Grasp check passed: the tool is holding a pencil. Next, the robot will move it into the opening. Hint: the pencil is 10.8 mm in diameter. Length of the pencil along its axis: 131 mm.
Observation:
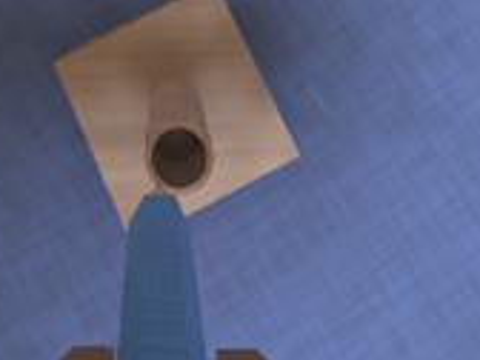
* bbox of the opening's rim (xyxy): [151, 127, 207, 188]
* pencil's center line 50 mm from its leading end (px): (160, 277)
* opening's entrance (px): (179, 157)
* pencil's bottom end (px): (158, 186)
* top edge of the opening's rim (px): (179, 127)
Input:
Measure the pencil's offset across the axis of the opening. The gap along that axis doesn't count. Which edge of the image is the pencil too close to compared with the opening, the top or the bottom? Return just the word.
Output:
bottom
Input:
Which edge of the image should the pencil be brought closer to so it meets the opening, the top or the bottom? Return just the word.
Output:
top
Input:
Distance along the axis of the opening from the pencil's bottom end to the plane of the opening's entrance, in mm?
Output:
Unclear from nearly end-on: about 0 to 21 mm. A side view would settle it.
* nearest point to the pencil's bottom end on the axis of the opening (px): (180, 168)
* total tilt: 0°
